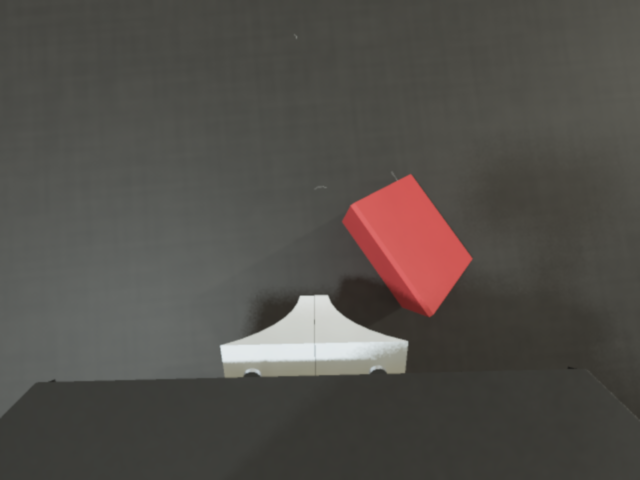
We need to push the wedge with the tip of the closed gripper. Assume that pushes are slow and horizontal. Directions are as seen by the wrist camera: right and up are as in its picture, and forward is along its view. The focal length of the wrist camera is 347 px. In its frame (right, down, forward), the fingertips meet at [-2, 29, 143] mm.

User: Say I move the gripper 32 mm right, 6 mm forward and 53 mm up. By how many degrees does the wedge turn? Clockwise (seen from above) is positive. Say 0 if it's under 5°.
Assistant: 37
